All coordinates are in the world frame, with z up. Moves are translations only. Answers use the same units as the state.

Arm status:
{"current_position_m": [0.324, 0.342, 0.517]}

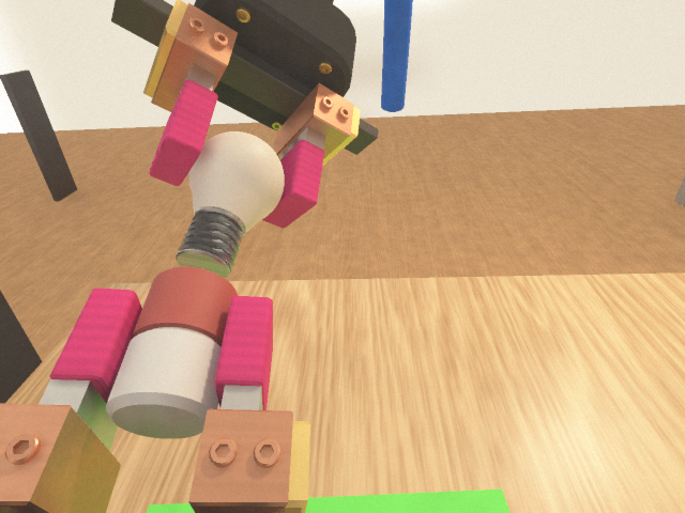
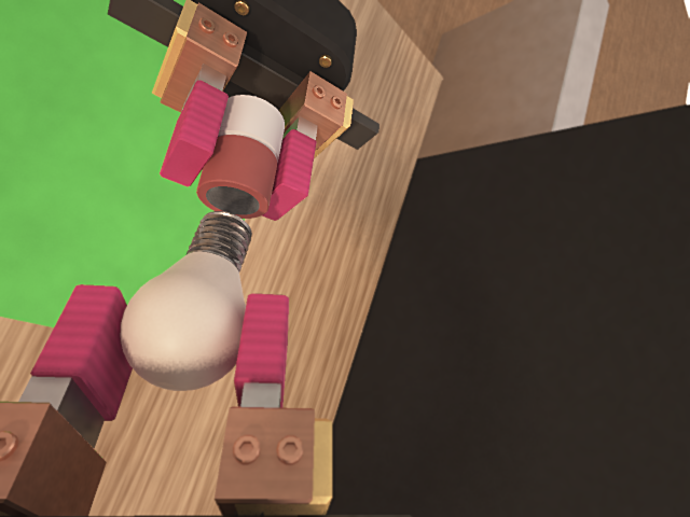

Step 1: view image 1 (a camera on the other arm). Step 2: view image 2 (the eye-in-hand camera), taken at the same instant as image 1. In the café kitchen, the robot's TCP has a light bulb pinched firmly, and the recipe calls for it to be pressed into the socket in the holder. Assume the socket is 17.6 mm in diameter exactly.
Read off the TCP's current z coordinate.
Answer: 0.517
